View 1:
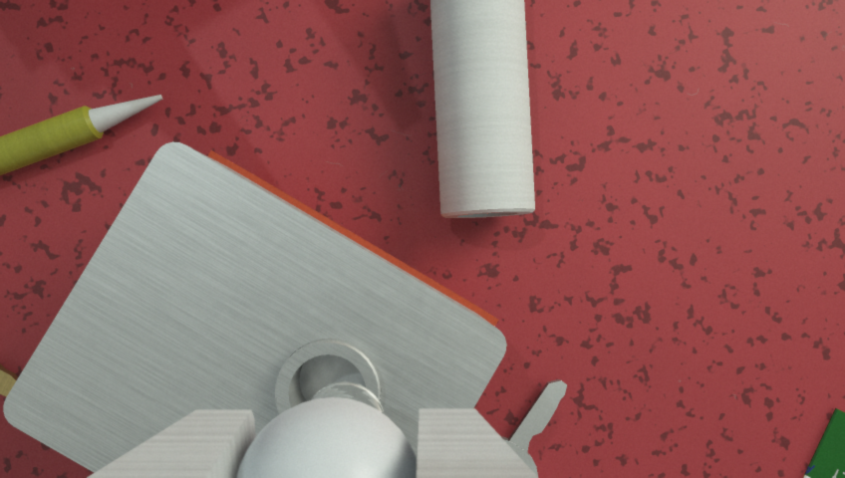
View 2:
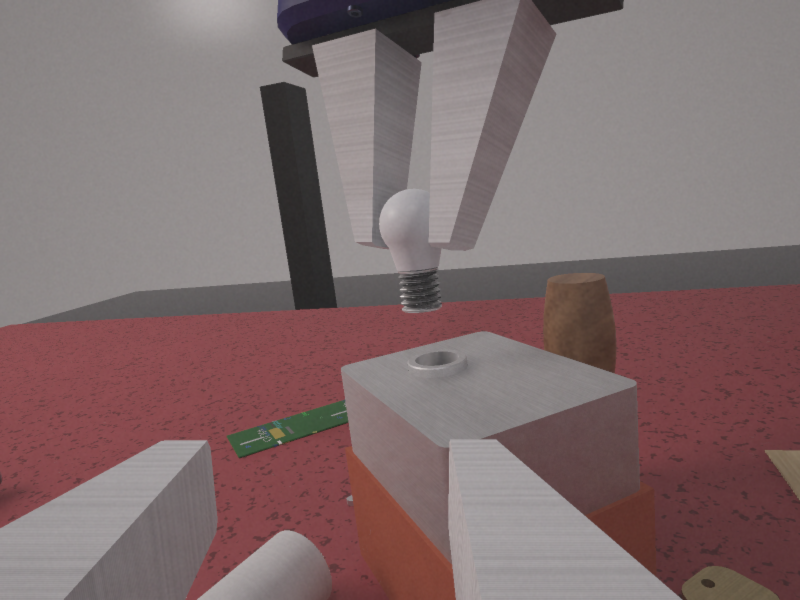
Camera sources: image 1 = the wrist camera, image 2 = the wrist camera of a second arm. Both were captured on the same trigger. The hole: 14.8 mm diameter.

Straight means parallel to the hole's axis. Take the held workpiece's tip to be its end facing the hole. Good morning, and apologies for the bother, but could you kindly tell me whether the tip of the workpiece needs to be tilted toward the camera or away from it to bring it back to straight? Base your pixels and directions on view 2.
Away
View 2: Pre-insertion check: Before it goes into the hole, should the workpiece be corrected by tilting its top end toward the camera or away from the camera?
Its top end should be tilted 3° toward the camera.
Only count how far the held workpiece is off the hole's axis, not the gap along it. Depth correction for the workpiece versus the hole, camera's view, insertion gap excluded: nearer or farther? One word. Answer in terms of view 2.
nearer
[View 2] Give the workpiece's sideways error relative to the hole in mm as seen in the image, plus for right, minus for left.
-3.1 mm
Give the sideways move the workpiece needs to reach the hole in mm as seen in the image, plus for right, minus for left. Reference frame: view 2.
+3.1 mm
